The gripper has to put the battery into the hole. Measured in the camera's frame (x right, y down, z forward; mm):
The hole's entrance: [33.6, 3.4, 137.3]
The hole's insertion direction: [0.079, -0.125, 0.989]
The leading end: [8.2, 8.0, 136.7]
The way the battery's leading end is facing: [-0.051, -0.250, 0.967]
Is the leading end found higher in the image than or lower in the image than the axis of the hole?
Lower
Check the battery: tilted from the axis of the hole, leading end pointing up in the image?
Yes
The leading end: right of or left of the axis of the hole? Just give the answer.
Left
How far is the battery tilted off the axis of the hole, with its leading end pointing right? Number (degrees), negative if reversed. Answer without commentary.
-7
